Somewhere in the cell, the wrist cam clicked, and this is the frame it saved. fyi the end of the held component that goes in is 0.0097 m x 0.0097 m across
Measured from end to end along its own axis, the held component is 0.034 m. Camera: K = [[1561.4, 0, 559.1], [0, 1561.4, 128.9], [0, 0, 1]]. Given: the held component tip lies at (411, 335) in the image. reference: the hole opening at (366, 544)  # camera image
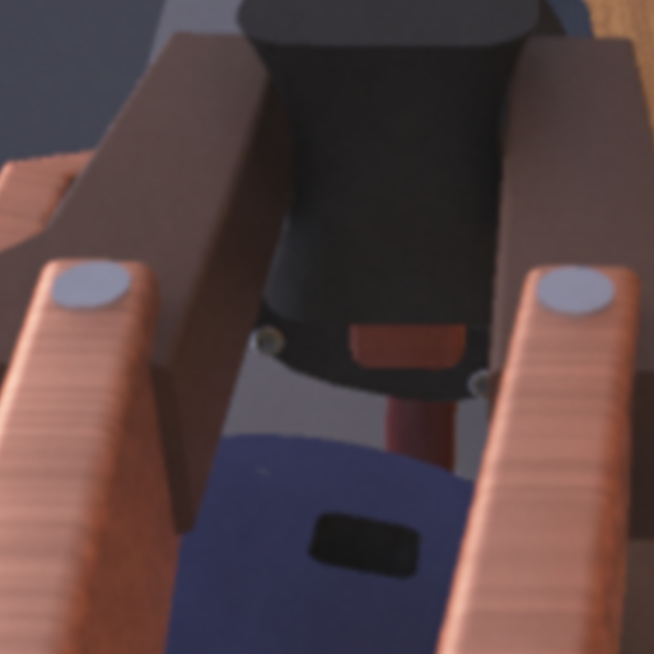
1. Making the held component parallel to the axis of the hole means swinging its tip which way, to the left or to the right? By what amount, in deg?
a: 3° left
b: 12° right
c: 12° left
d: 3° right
c
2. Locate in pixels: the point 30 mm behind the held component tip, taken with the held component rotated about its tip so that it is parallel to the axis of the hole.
(480, 8)
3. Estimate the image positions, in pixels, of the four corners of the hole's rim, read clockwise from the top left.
(319, 508), (422, 528), (416, 582), (305, 561)
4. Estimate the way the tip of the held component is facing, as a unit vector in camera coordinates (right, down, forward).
[-0.01, 0.87, 0.50]
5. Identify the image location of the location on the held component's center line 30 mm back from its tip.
(396, 31)
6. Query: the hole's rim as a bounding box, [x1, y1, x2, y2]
[305, 508, 422, 582]
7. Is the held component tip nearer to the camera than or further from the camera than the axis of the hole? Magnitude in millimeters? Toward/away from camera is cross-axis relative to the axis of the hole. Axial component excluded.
nearer, 2 mm
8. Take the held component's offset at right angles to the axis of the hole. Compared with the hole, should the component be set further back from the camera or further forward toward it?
Further back
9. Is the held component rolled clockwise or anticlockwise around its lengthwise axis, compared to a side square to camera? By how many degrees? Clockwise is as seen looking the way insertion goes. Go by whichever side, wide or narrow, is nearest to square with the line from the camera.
clockwise, 7°
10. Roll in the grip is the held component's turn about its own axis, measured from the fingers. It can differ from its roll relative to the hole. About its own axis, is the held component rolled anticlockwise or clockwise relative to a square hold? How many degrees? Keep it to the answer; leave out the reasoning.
0°
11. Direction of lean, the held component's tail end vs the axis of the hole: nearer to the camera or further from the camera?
nearer
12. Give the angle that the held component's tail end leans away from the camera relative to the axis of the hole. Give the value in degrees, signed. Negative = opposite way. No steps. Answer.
-17
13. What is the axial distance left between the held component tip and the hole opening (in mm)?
22 mm
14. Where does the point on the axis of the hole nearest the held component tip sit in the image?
(412, 326)
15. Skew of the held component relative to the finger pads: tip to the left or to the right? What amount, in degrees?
0°
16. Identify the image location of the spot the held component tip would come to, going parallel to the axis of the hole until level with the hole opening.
(364, 555)
